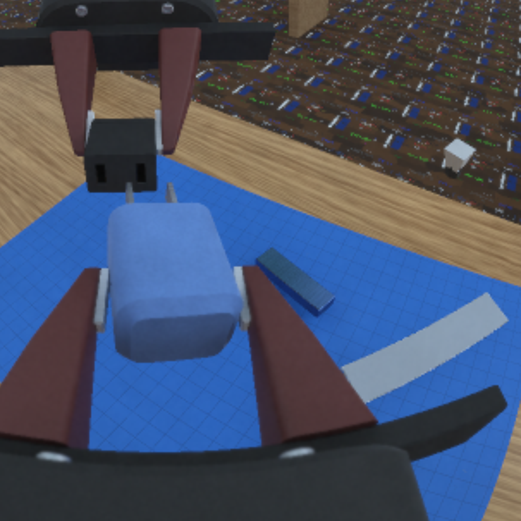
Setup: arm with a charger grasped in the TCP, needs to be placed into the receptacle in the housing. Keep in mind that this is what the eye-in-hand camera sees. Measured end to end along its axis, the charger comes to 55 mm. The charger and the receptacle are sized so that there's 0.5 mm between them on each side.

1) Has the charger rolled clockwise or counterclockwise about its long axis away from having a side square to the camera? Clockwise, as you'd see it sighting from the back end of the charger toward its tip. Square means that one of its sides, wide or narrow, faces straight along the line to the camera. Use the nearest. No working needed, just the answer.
clockwise
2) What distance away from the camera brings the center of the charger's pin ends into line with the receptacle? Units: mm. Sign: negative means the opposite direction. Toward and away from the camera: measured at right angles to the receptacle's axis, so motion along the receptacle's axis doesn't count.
-3
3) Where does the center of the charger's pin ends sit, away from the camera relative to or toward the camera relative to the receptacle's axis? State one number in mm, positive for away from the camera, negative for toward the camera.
+3
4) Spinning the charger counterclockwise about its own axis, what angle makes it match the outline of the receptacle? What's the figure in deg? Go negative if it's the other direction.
+7
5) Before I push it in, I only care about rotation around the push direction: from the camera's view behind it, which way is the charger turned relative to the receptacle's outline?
Clockwise
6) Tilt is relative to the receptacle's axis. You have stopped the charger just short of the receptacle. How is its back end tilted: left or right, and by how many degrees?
Right, 7°
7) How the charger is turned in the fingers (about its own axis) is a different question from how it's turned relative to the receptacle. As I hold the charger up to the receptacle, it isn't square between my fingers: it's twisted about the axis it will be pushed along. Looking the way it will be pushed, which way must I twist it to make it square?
Counterclockwise
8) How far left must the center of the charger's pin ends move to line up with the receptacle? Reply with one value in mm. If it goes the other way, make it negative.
+9
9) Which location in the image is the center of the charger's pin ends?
[148, 189]
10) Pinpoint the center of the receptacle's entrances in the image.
[120, 174]
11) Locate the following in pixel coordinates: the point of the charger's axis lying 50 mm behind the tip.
[176, 320]
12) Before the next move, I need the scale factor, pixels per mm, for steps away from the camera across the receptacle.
2.5
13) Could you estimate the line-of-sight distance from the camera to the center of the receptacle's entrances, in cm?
13.7 cm
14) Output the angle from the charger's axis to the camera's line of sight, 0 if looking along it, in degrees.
38°
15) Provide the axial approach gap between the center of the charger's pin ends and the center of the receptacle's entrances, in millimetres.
3 mm
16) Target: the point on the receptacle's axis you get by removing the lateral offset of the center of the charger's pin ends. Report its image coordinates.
[120, 180]
